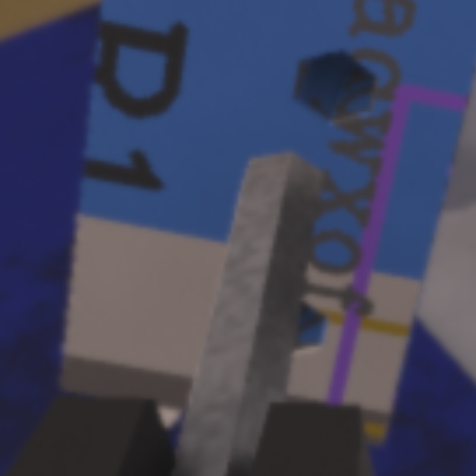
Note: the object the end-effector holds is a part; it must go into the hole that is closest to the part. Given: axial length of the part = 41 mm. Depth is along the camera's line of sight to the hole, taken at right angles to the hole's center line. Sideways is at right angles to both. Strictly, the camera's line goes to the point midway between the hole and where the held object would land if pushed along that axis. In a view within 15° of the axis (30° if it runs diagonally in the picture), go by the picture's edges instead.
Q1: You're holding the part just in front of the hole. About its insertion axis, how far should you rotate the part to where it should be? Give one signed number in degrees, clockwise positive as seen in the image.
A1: -6°
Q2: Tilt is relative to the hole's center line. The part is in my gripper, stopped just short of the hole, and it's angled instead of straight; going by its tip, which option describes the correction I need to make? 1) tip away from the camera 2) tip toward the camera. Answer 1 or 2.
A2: 1
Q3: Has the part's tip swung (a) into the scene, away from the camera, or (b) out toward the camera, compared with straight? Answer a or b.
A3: b
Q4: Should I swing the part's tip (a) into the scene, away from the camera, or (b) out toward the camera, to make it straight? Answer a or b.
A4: a
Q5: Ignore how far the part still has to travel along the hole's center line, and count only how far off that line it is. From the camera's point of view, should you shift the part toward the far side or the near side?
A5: The near side
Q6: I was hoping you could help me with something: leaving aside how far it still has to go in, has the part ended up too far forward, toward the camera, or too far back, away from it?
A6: back
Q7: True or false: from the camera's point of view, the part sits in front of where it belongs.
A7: False
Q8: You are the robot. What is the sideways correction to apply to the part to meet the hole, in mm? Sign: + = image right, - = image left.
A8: +1.4 mm
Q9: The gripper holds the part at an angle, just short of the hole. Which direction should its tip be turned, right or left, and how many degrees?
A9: Right, 8 degrees
